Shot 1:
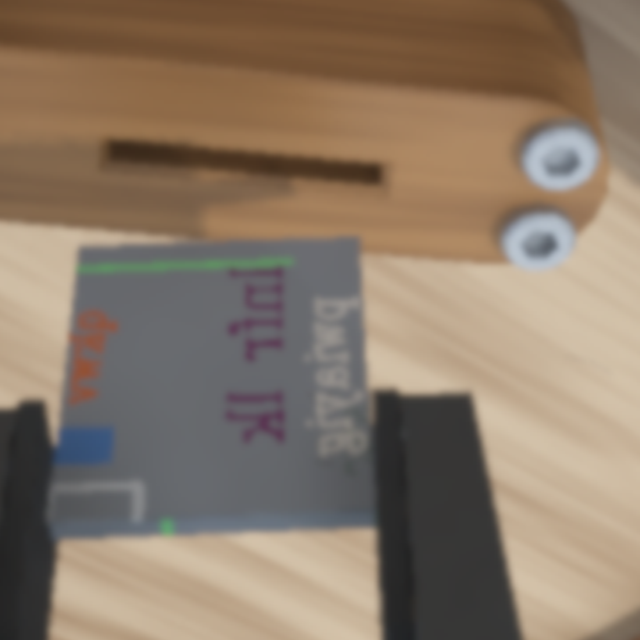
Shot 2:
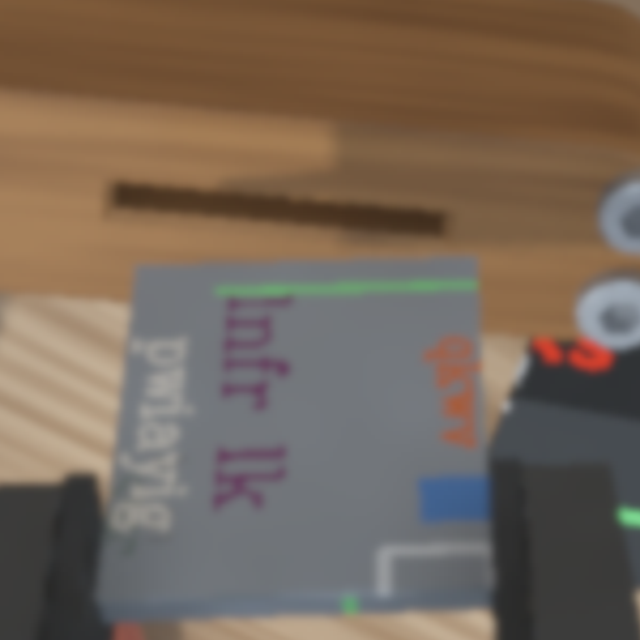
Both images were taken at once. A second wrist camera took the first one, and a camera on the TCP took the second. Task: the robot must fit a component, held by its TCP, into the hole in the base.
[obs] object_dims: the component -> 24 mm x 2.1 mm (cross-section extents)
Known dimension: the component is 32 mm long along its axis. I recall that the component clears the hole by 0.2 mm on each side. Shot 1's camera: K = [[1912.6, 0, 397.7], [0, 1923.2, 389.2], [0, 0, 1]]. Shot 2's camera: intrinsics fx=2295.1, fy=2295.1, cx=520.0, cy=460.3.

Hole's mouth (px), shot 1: x=247, y=167
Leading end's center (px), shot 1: x=220, y=248
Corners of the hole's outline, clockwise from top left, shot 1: x=108, y=143, x=386, y=169, x=381, y=191, x=106, y=166
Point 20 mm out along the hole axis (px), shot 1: x=245, y=319
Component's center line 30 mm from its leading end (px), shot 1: x=213, y=506
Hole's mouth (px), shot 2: x=280, y=216
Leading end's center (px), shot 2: x=307, y=270
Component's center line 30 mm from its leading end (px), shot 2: x=296, y=583
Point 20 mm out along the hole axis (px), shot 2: x=271, y=399
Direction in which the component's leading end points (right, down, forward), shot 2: [-0.04, -0.70, 0.71]
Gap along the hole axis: 8.7 mm
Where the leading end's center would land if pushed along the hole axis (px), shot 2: x=310, y=194
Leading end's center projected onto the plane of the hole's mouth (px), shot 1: x=221, y=185

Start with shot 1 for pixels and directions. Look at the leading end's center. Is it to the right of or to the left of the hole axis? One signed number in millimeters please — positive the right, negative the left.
-2.2

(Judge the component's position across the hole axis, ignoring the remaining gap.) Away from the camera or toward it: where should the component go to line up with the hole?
Toward it

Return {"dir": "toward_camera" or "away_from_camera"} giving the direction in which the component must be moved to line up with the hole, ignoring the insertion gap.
{"dir": "toward_camera"}

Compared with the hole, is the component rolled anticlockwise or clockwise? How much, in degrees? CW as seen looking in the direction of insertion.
Anticlockwise, 9°

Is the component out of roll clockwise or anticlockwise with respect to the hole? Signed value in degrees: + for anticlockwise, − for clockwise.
9

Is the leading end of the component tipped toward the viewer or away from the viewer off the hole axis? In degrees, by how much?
0°
